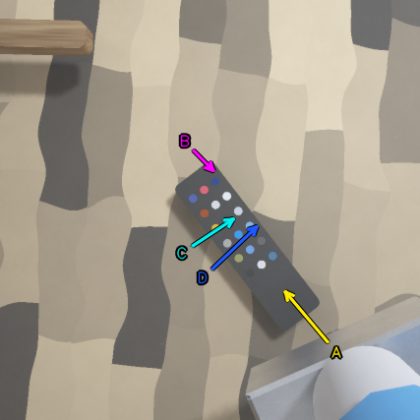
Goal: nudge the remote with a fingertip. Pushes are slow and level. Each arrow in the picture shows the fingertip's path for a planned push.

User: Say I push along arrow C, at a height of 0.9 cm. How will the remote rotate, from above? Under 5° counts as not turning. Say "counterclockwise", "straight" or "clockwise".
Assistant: clockwise
